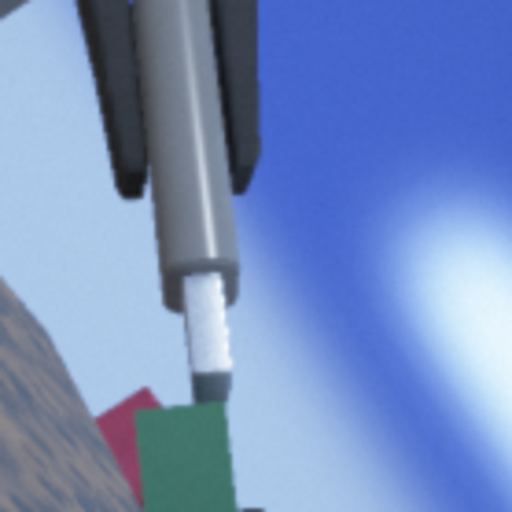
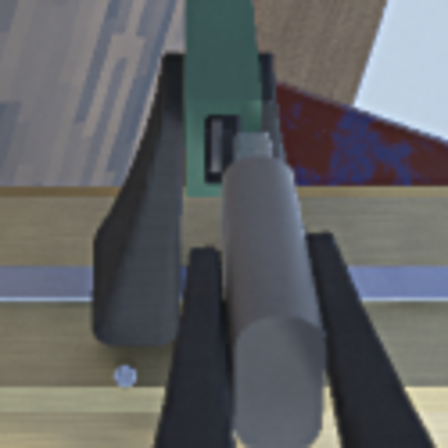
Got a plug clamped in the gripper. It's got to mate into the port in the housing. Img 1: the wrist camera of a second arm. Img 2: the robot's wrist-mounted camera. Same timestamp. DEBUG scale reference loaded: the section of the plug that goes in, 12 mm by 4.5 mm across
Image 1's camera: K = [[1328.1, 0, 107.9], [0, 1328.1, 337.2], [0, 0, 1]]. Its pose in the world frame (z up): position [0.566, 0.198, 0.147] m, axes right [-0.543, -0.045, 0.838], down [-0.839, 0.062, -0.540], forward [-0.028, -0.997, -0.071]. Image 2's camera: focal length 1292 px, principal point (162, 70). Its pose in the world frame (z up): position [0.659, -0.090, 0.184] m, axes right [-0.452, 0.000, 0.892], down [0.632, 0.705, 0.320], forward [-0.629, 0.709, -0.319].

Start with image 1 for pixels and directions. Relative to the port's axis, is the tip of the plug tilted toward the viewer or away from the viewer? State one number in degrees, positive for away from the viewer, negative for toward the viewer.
-14.7
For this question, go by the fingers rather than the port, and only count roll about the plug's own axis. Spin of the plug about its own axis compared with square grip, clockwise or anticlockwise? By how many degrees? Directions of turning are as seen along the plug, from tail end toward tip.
clockwise, 7.3°
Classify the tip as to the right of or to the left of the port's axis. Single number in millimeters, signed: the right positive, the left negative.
4.0
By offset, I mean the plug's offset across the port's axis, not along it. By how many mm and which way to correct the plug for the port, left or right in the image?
4.0 mm left
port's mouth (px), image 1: (179, 406)
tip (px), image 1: (212, 388)
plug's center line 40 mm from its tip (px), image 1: (177, 80)
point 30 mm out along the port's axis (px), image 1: (152, 152)
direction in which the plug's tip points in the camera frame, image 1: [0.08, 0.94, -0.32]
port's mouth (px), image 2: (222, 150)
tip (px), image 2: (251, 170)
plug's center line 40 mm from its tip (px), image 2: (273, 340)
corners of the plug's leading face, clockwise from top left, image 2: (235, 131), (268, 131), (266, 208), (234, 209)
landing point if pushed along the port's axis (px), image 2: (250, 162)
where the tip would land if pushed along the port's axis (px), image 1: (213, 402)
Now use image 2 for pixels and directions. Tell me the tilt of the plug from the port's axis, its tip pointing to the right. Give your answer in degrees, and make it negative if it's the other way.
-1.2
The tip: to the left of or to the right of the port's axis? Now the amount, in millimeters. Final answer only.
right, 3.7 mm
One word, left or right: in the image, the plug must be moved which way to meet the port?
left
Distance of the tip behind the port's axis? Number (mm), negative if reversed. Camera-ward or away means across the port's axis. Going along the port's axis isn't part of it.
2.5
